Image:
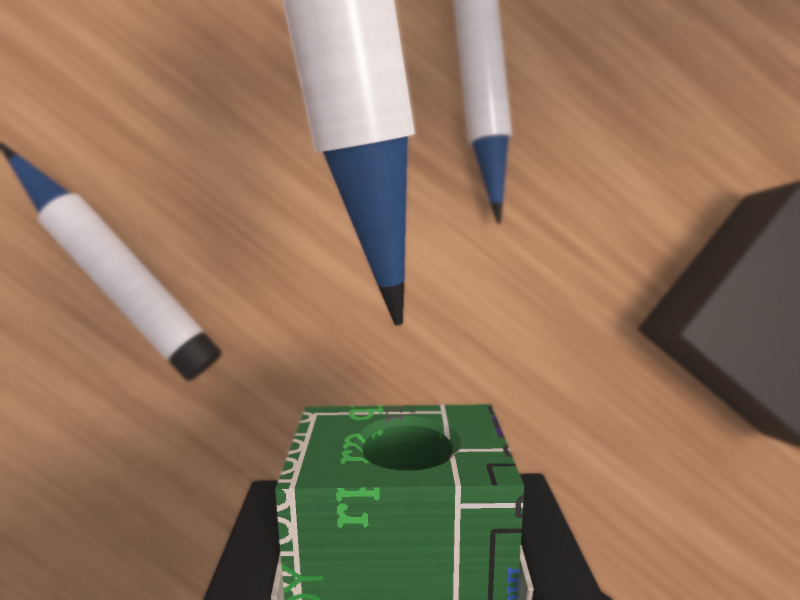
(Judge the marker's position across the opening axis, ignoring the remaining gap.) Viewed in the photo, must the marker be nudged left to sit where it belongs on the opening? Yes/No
No
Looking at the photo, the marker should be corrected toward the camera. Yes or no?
No
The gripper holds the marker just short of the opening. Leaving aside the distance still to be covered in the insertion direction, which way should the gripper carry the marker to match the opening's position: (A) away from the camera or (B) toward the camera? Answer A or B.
A
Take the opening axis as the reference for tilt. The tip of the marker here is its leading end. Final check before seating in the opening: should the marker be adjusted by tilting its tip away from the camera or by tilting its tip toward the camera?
It should be adjusted by tilting its tip 4° toward the camera.
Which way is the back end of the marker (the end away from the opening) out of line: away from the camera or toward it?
Toward it
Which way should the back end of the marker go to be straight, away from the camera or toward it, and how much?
Away from the camera, 4 degrees.
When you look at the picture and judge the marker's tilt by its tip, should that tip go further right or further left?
The tip should go further left.
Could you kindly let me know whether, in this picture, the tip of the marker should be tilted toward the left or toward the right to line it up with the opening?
The tip should be tilted toward the left.
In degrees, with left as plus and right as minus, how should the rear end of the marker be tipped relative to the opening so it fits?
-9°
